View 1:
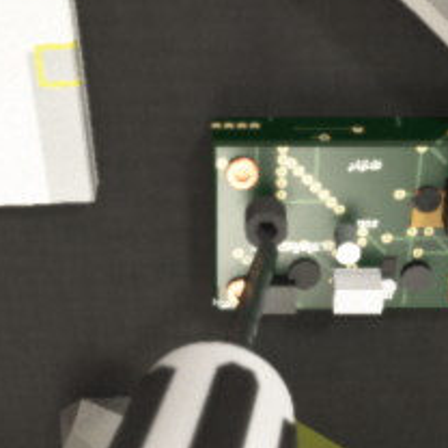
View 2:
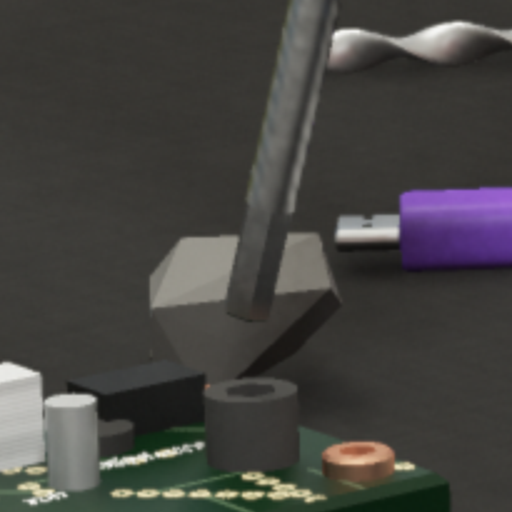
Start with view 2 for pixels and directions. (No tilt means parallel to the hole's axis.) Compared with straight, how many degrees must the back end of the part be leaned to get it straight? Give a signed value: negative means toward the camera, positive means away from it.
+8°
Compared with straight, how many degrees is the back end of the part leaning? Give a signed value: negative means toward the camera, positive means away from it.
-8°
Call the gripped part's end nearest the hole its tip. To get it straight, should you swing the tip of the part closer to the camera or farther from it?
closer
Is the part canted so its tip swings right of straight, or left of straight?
Left
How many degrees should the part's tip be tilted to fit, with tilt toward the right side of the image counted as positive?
14°
